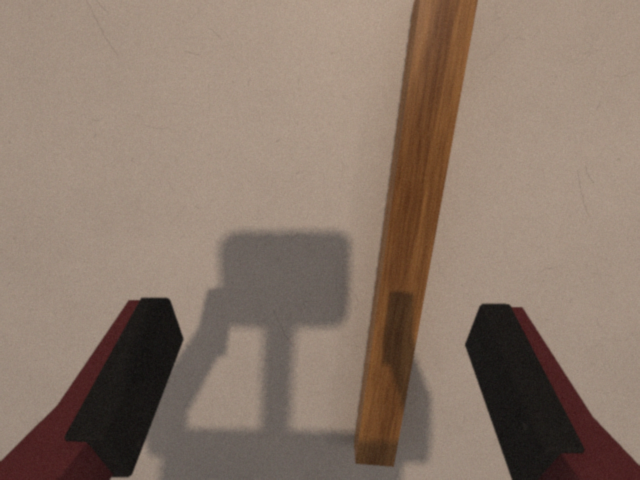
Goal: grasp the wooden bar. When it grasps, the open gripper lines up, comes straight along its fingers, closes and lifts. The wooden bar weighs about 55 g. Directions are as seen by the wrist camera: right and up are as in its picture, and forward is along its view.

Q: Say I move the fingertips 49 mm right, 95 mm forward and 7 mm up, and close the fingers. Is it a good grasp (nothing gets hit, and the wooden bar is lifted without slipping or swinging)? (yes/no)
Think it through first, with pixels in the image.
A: Open fingertips: [341, 267] and [491, 270]
Their height above the table: 12 mm
Way in: clear.
The fingers overlap it by 6 mm from their tips.
Width at the pads: 24 mm
Once gripped, the pads press on it head-on.
Weight: about 55 g
Center of mass: [402, 270]
The pads can hold that.
Answer: yes

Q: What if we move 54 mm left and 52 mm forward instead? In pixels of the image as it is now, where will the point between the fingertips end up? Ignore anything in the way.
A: [190, 293]

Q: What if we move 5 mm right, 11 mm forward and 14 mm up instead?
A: [339, 266]

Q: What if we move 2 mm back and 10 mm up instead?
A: [323, 284]

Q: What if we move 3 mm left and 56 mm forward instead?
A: [315, 292]

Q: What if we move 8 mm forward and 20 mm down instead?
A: [323, 385]

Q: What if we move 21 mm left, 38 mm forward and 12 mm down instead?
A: [265, 332]

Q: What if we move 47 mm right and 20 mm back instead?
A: [546, 343]

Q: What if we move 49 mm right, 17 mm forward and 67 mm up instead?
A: [480, 95]
